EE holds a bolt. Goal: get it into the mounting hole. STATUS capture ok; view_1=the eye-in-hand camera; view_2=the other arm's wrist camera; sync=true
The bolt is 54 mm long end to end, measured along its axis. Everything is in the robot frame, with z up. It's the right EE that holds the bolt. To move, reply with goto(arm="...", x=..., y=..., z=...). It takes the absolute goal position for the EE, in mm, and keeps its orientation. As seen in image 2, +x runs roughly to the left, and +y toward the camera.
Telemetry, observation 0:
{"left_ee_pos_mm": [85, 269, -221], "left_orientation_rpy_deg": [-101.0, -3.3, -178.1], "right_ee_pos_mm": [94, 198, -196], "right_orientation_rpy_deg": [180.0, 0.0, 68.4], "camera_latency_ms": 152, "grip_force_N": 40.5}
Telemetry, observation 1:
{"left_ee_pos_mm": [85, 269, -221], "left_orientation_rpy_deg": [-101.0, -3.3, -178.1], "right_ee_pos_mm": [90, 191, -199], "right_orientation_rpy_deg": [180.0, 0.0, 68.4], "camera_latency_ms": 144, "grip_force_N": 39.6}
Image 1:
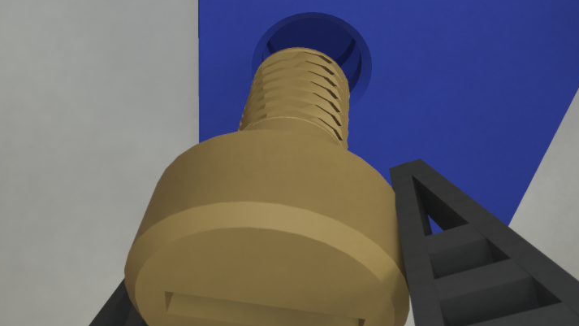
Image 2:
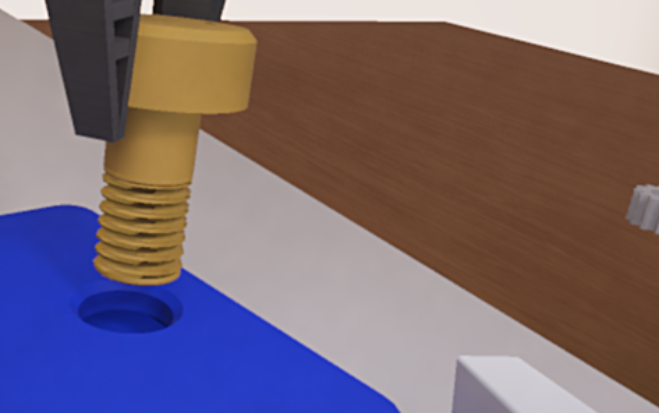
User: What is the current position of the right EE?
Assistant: [90, 191, -199]

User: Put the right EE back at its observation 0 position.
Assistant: goto(arm="right", x=94, y=198, z=-196)

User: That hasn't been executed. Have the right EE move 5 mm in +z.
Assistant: goto(arm="right", x=90, y=191, z=-194)
